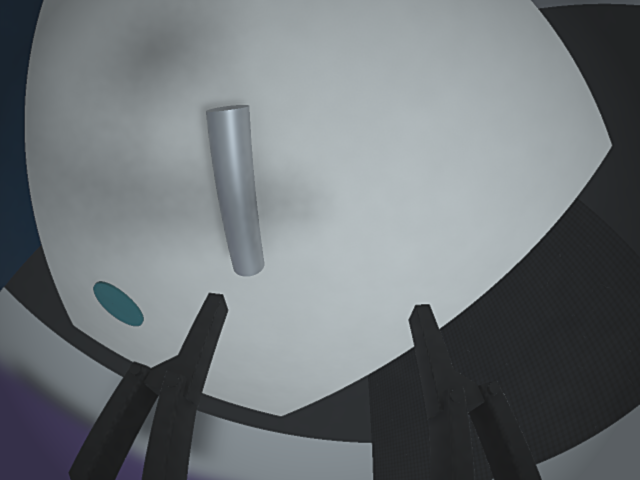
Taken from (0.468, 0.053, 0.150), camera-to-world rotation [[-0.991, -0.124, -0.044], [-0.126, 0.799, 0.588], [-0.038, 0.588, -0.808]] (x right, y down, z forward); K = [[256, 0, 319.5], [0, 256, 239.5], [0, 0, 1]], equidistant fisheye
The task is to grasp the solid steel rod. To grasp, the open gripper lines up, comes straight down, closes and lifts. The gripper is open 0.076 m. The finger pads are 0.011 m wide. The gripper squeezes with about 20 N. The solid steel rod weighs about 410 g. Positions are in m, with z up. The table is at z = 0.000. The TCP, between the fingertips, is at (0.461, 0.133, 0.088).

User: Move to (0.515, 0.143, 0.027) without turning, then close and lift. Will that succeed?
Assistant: No.

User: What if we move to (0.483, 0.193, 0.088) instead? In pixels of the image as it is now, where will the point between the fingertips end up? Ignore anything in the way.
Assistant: (267, 367)

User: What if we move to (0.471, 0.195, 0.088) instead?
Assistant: (287, 371)

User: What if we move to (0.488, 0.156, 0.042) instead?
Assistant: (270, 266)

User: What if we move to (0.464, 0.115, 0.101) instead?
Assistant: (313, 305)

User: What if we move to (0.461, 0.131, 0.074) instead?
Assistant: (320, 281)

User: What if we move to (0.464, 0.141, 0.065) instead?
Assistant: (312, 282)

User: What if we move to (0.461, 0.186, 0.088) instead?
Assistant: (306, 367)

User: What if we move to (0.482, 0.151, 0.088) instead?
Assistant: (266, 328)
